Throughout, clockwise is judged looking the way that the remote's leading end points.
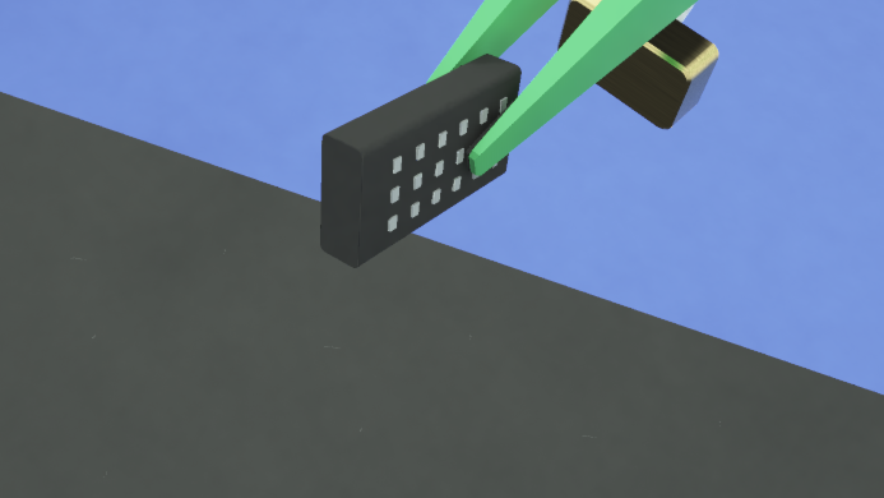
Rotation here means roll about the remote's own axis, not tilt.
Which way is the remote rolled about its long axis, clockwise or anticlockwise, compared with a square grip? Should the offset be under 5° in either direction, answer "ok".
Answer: Clockwise

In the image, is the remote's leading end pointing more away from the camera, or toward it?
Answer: Toward

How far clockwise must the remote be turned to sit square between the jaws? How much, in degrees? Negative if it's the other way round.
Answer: -14
